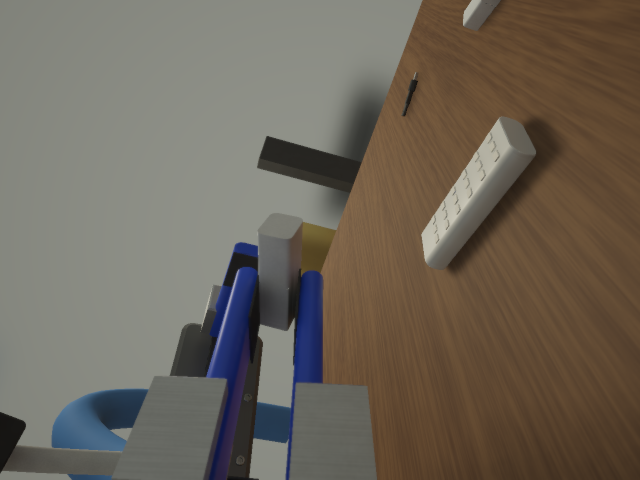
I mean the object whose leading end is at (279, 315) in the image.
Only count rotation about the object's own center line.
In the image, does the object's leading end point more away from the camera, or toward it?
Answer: away
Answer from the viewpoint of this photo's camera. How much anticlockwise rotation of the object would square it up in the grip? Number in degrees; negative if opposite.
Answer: +16
